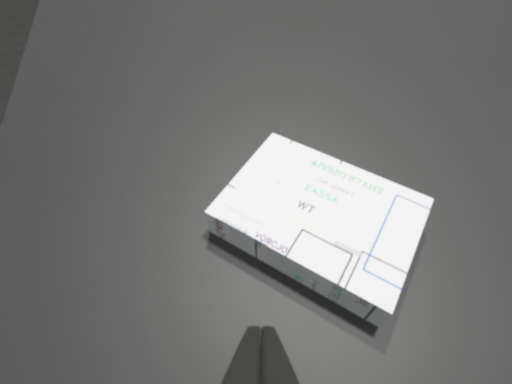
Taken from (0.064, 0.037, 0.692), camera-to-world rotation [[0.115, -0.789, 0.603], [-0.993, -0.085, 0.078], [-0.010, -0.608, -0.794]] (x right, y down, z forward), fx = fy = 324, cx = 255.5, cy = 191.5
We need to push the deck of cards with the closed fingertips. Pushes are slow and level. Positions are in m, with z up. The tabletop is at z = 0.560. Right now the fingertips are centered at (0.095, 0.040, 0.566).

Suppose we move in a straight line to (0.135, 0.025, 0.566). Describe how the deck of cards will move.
It slides along with almost no turn.

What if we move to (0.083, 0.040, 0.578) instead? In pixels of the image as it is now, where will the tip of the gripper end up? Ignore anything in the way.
(257, 360)
